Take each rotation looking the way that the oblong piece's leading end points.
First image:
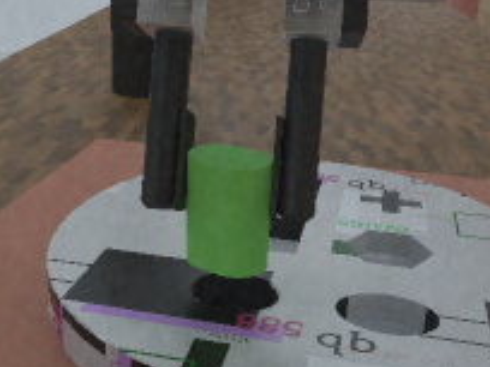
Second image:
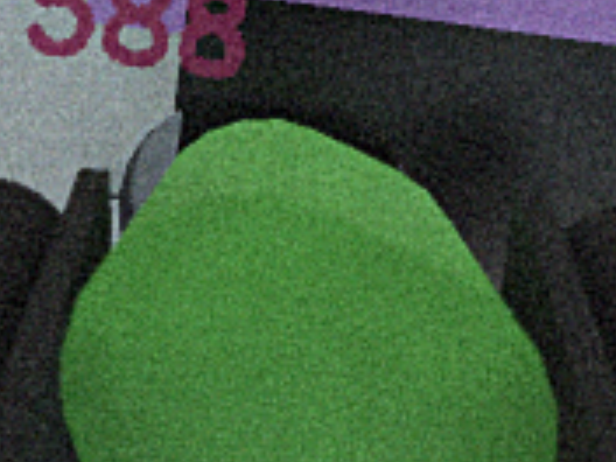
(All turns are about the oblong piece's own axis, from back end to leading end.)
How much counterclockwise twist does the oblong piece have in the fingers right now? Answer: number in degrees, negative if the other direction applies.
-24
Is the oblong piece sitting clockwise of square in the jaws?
yes
